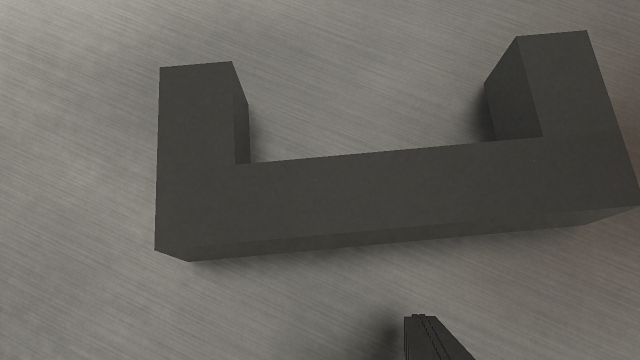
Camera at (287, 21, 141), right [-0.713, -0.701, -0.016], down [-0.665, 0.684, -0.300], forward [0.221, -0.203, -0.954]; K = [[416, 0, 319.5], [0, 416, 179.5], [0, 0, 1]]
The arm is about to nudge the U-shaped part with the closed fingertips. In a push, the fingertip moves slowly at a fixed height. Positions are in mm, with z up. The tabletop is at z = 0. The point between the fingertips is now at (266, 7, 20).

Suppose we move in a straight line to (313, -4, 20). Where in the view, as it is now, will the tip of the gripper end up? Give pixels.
(324, 185)

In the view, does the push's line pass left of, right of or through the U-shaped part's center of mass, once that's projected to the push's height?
Left of it

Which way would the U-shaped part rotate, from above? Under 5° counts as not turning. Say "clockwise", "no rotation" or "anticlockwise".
clockwise
